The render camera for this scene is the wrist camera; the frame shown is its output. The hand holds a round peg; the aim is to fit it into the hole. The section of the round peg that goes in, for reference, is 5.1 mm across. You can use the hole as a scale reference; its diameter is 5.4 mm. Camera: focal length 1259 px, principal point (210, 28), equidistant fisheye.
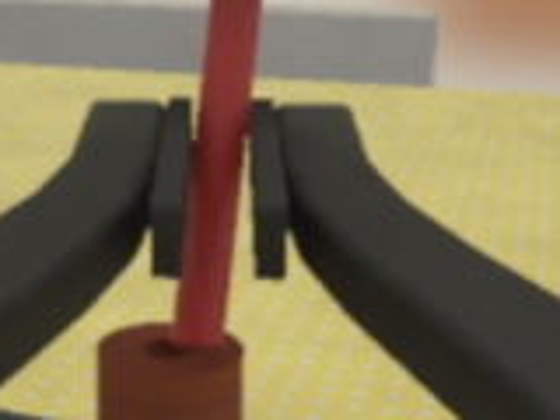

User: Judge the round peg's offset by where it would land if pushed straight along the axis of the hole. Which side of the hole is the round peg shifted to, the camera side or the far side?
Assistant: The camera side, 2.1 mm.

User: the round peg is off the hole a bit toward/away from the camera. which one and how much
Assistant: toward, 2.1 mm

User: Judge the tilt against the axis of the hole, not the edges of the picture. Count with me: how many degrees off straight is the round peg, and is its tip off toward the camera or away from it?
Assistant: 18 degrees, toward the camera.

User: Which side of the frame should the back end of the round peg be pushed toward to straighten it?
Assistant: Left

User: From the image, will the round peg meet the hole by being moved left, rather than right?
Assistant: Yes

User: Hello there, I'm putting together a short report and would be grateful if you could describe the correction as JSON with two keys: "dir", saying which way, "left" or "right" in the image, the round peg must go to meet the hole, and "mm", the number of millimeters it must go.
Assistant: {"dir": "left", "mm": 2.5}
